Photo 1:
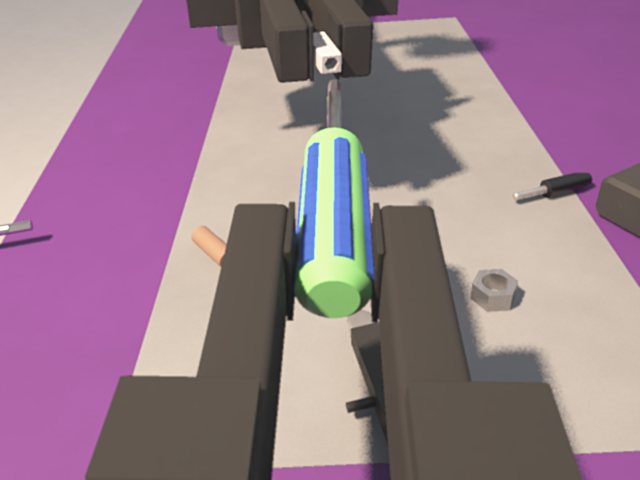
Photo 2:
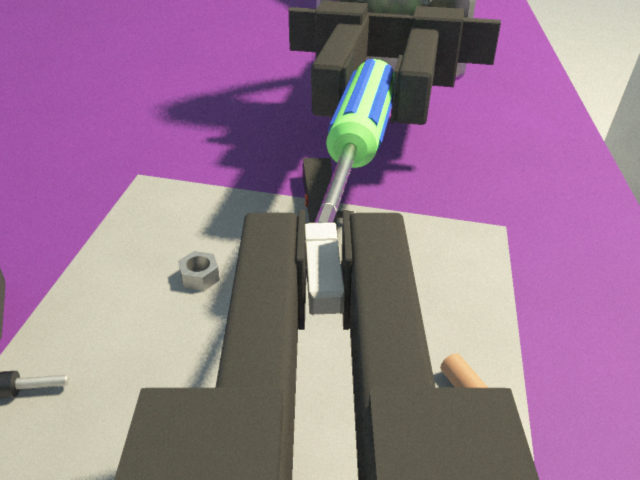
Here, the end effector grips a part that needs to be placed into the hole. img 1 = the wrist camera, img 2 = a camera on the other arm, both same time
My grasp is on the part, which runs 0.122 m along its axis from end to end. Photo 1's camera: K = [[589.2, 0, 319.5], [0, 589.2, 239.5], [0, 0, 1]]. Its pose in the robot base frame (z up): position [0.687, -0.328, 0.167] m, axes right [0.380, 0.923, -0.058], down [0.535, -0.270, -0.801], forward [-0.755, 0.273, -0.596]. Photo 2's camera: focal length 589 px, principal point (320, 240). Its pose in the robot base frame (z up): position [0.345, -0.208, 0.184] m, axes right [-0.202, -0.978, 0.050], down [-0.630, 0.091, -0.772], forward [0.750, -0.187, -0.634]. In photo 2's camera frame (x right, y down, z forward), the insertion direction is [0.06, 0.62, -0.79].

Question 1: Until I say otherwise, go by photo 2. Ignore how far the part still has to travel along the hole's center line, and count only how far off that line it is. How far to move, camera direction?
5.0 mm toward the camera.

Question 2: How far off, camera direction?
5.0 mm too far from the camera.

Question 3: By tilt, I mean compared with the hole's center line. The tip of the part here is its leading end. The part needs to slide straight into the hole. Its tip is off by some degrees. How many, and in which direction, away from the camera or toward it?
3 degrees, toward the camera.

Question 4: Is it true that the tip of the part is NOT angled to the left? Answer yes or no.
no

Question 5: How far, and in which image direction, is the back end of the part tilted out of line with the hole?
15° to the right
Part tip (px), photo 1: (334, 84)
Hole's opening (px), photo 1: (331, 63)
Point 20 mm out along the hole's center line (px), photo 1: (344, 82)
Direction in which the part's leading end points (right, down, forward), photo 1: [0.02, -0.63, 0.78]
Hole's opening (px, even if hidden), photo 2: (319, 233)
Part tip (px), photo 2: (321, 228)
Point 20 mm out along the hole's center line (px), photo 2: (316, 194)
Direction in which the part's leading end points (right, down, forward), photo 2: [-0.21, 0.58, -0.78]
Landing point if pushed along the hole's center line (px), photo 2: (323, 247)
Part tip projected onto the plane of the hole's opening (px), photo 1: (328, 76)

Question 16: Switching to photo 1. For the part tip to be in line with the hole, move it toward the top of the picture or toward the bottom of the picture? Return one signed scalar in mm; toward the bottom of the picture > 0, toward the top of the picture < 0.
-5.0

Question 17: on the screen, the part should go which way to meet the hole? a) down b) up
b
